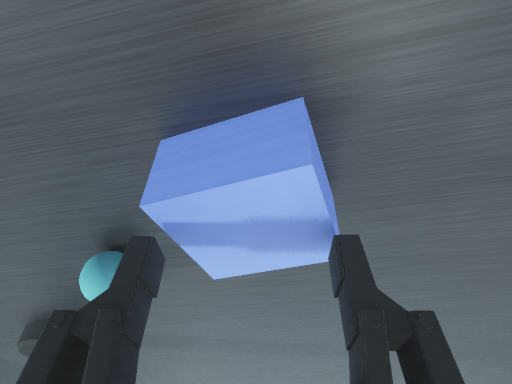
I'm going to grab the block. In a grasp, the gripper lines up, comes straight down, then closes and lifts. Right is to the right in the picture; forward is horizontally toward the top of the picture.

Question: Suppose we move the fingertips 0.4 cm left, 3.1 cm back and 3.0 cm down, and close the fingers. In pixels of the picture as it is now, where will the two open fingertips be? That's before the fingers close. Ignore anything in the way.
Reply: (177, 229) and (304, 228)

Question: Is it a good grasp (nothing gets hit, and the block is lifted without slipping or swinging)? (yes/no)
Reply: no

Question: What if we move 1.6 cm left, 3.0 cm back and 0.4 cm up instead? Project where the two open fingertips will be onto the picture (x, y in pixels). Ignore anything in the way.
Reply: (136, 290) and (282, 290)

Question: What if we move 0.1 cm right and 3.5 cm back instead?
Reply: (178, 287) and (318, 287)

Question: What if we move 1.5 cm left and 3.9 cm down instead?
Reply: (144, 175) and (285, 173)

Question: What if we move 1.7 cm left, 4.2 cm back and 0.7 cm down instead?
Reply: (147, 279) and (278, 278)

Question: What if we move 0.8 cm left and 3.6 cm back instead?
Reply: (159, 287) and (298, 287)

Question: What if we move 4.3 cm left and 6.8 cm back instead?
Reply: (108, 312) and (227, 312)
